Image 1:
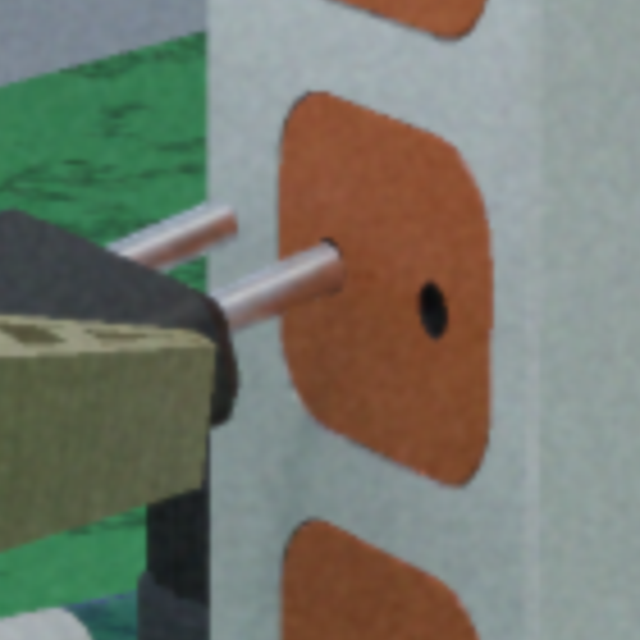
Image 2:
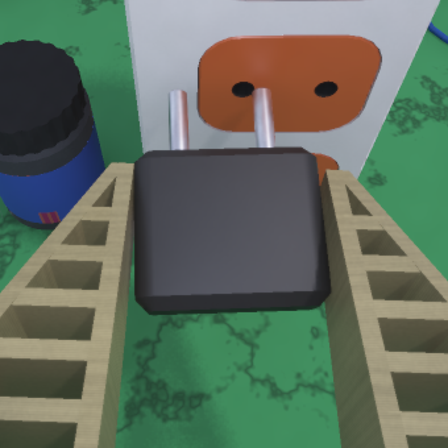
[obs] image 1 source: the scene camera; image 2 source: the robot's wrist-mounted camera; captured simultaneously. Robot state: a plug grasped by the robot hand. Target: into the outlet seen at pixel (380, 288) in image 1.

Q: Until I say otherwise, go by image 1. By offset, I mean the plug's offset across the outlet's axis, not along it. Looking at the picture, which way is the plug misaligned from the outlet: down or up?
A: Up
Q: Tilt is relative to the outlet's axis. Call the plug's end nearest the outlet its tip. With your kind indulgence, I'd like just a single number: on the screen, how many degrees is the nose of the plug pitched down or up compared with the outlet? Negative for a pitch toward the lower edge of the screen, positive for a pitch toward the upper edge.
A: +15°
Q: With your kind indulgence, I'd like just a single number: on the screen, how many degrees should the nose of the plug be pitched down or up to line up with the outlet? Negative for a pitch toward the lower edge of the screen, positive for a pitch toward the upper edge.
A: -15°
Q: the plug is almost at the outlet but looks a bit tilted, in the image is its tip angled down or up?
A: its tip is angled up.
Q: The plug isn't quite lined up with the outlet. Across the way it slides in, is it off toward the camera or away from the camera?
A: away
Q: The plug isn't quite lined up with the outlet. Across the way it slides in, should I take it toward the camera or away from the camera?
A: toward
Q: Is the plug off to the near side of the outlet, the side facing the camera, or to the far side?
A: far
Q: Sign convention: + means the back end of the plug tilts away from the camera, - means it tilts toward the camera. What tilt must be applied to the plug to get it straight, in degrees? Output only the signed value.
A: -2
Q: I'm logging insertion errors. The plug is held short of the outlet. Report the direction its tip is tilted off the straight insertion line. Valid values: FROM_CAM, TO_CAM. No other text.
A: TO_CAM
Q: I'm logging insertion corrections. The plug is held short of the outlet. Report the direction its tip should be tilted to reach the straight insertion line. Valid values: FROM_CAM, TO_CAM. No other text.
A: FROM_CAM
